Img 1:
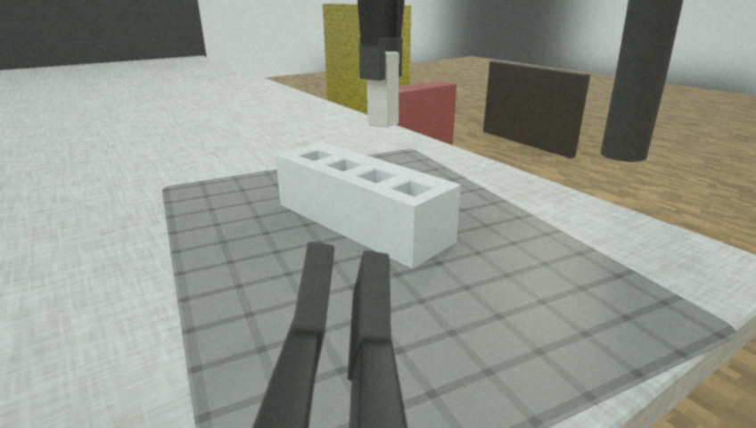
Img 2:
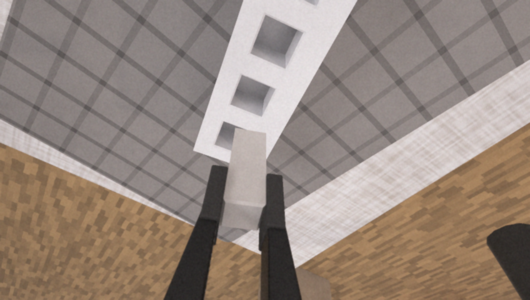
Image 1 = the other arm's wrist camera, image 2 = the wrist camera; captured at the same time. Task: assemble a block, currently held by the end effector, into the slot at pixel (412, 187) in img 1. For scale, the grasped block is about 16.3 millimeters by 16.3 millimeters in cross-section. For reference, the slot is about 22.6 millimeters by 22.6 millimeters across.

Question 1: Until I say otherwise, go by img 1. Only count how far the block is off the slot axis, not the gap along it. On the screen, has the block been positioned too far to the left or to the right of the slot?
It has been positioned too far to the left.

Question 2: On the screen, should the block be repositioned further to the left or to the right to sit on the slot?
It should be repositioned further to the right.

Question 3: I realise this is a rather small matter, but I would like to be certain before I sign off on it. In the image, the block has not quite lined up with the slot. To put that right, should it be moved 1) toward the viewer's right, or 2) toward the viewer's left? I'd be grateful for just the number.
1

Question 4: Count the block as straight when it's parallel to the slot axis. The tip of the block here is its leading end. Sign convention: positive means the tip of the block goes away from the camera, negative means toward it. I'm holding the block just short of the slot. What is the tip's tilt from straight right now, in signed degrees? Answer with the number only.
-3

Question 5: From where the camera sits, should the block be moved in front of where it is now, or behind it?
in front

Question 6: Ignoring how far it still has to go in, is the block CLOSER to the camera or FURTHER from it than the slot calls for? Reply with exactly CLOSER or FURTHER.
FURTHER
